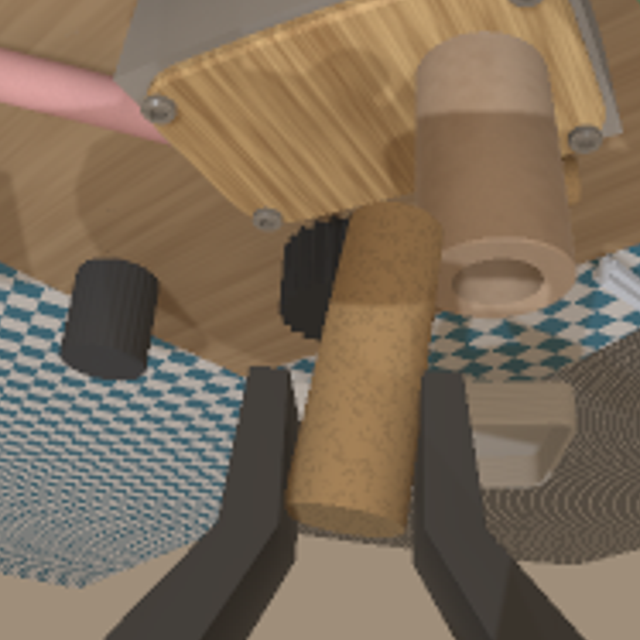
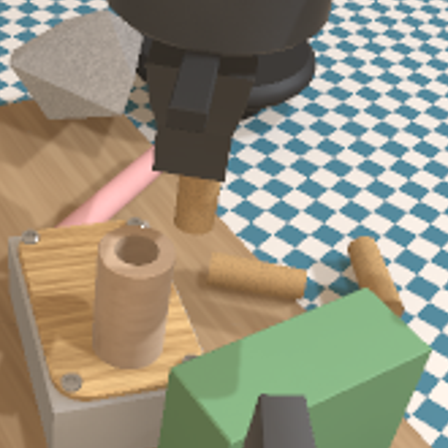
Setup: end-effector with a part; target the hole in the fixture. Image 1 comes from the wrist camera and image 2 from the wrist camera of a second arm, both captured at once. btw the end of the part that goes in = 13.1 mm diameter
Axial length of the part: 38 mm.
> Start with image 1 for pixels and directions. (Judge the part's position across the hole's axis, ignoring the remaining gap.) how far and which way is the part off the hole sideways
14 mm left
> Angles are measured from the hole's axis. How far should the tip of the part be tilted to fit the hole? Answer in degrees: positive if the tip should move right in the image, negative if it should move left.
-8°
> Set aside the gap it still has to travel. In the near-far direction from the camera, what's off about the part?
It's too near the camera.
